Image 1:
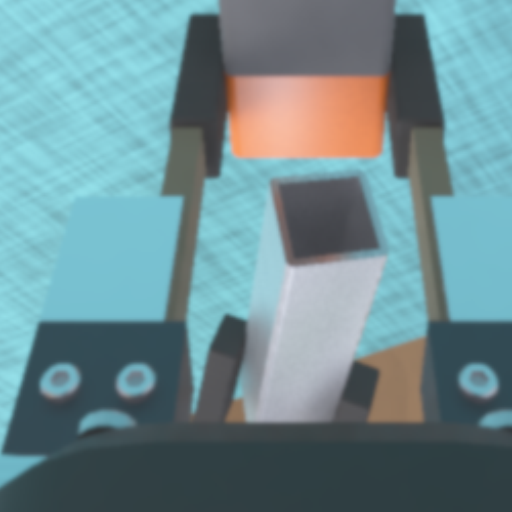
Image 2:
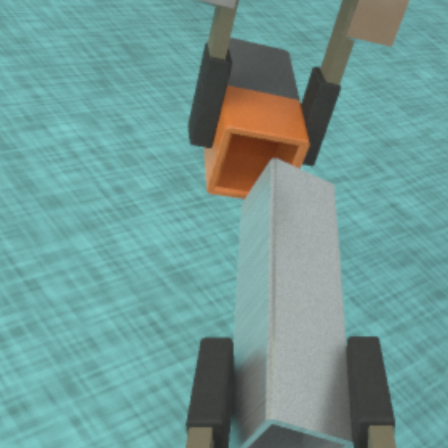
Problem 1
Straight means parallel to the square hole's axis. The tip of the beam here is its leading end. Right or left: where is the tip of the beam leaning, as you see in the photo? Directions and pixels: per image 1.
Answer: right
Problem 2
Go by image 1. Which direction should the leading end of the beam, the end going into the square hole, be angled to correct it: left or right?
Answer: left
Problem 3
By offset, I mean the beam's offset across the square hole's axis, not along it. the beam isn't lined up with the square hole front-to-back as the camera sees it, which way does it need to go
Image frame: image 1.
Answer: back, away from the camera
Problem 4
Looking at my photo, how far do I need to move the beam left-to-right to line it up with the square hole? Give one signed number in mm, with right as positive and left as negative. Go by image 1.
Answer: -4 mm
